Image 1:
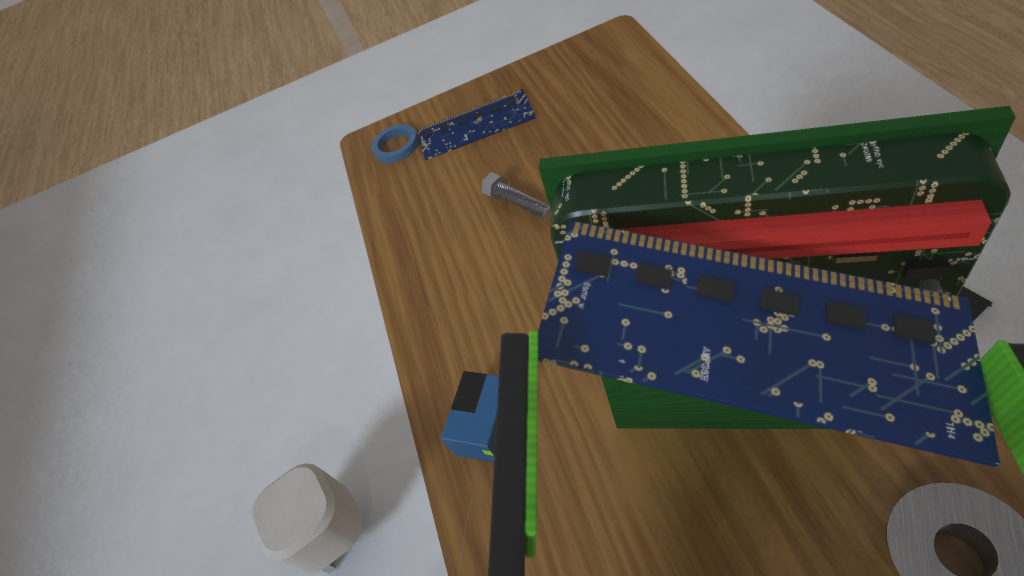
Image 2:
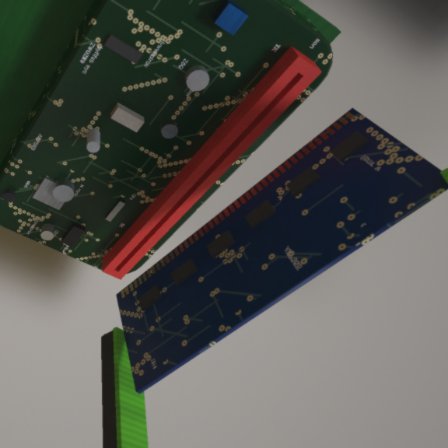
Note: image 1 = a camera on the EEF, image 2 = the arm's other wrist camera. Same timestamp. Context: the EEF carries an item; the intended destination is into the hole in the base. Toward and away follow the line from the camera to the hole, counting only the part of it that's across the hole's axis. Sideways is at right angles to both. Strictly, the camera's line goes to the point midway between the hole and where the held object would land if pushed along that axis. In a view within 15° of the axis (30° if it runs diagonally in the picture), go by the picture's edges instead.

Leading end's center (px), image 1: (758, 258)
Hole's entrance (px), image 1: (762, 249)
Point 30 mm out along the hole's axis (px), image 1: (778, 353)
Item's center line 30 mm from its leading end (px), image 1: (753, 367)
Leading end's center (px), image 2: (221, 212)
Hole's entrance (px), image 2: (192, 189)
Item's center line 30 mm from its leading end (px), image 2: (258, 276)
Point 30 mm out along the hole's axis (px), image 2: (207, 254)
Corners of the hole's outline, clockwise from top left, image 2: (292, 78), (298, 81), (121, 268), (116, 267)
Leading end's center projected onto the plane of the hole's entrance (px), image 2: (216, 195)
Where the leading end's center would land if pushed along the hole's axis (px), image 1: (754, 229)
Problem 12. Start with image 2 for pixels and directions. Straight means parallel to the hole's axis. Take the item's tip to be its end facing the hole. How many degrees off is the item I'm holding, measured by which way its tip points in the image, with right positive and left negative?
-9°
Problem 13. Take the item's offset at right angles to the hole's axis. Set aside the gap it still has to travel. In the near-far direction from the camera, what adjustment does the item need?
Move it nearer the camera.
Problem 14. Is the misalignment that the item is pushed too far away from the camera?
Yes
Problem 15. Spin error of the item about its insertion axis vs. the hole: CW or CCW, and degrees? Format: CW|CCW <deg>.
CW 14
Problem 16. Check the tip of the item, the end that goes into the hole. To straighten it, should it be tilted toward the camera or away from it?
Toward the camera
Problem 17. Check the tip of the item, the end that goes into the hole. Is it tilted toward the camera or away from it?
Away from it
